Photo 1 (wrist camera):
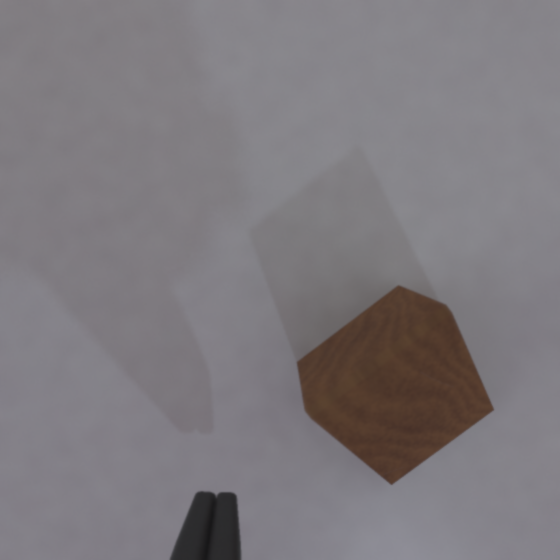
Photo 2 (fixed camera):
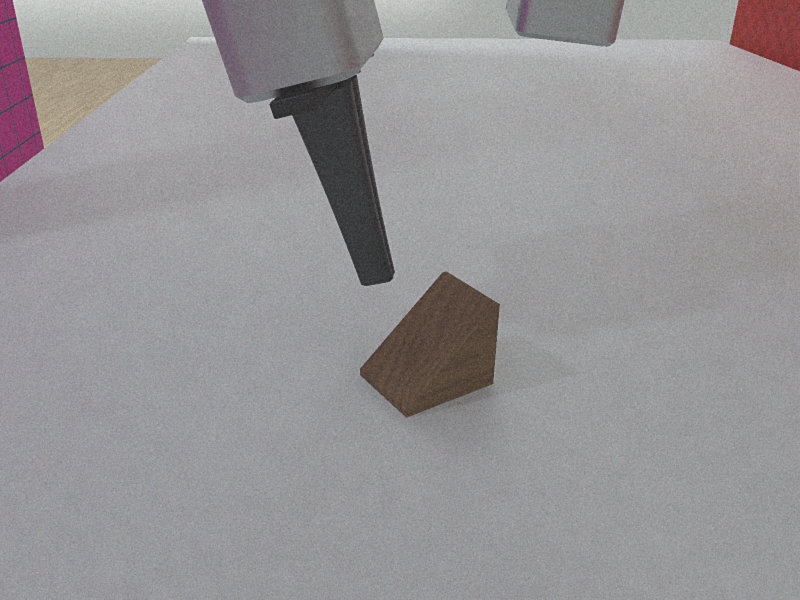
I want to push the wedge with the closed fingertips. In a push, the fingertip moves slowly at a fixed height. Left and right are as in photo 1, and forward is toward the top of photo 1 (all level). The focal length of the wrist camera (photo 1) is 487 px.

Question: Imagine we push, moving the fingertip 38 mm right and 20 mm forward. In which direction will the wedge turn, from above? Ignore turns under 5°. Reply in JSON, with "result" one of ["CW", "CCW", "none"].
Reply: {"result": "CCW"}

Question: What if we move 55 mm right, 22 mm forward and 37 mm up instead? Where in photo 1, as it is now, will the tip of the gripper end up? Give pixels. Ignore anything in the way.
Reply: (549, 512)

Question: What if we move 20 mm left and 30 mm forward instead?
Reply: (127, 386)
